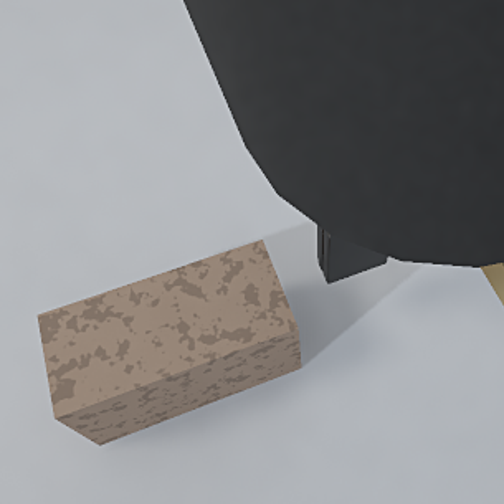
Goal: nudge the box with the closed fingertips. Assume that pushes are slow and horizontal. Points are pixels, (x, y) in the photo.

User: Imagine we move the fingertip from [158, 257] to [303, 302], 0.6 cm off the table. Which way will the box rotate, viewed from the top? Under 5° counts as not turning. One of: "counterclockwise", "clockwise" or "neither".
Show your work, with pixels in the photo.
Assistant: In the photo, it goes mostly right.
The center of mass is at [180, 343]. Projected to the push's height, it's at [186, 355].
The push's line passes above the center of mass.
Pushing right, above the center of mass, turns it clockwise.
Answer: clockwise
